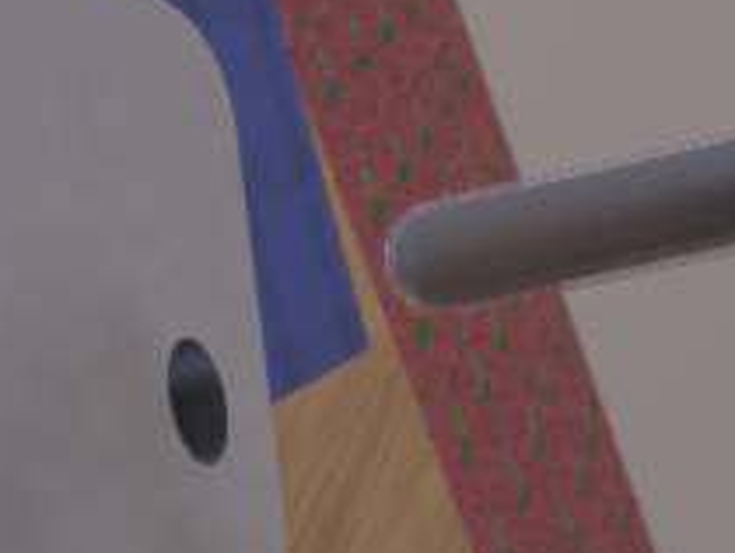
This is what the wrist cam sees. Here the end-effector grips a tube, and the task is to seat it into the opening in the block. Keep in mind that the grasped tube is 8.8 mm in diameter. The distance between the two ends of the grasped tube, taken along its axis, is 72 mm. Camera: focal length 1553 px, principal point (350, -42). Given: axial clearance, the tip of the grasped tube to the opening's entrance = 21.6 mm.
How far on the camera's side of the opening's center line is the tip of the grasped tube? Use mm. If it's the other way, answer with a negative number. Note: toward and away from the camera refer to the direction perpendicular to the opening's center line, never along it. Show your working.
Tip at (388, 269), opening at (198, 400)
Gap along the axis ≈ 21.6 mm
Pushed straight in, it lands at (147, 335)
Its miss has a component of 36.1 px toward the camera
Scale that way ≈ 5.39 px/mm
Offset = 36.1 / 5.39 = 6.7 mm
=> 6.7
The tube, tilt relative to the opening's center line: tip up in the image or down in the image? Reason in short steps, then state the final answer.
Tip at (388, 269)
20 mm back along its center line: (638, 213)
If it were straight, that would be at (634, 202)
The difference has a component of 11.7 px down in the image
At about 13.63 px/mm, that's 11.7 / 13.63 = 0.9 mm
Its back end leans asin(0.9 / 20) = 3° that way, so its tip points up in the image
=> Up
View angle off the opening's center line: 64°
